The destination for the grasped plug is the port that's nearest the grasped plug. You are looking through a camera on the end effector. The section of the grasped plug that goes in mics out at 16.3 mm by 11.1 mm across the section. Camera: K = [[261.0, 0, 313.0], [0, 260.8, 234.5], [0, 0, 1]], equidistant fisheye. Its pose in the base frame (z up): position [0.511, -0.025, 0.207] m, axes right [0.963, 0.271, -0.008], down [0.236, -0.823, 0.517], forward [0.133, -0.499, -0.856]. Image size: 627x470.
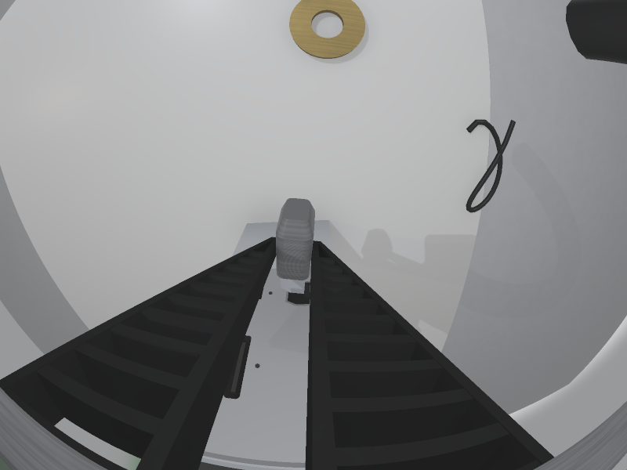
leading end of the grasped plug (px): [293, 279]
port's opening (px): [299, 292]
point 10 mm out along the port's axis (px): [297, 278]

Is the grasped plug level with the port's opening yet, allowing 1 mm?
no
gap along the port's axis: 12.7 mm
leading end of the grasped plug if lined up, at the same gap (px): [297, 274]
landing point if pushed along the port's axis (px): [295, 298]

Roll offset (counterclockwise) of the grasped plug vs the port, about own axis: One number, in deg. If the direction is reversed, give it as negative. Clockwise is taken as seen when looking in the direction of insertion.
-2

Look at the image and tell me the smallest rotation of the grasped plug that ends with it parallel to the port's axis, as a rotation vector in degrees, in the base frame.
[-9, -3, 8]

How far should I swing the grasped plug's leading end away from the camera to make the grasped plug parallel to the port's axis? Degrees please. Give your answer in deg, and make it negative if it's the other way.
-10

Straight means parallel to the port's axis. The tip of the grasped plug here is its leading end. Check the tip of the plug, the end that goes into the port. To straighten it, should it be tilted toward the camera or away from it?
Toward the camera

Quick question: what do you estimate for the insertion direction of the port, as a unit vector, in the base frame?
[0.32, -0.95, 0.00]

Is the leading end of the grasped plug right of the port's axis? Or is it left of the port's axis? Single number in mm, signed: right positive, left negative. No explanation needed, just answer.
-2.0

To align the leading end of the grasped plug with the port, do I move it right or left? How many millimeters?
right, 2.0 mm

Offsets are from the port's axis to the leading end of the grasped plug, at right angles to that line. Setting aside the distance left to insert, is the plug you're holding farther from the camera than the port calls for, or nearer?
Nearer

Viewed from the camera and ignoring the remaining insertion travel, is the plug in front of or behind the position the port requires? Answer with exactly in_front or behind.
in_front

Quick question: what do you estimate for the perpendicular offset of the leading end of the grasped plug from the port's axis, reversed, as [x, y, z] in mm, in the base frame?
[1.4, 0.5, -3.9]

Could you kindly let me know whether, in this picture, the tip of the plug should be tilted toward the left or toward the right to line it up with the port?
The tip should be tilted toward the right.

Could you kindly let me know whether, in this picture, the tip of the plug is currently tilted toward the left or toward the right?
The tip is tilted toward the left.

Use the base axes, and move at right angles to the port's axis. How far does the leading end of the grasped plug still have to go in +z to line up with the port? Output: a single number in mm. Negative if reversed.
-3.9

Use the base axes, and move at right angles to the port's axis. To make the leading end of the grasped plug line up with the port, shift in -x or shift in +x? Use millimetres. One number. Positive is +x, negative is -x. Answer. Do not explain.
1.4
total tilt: 12°
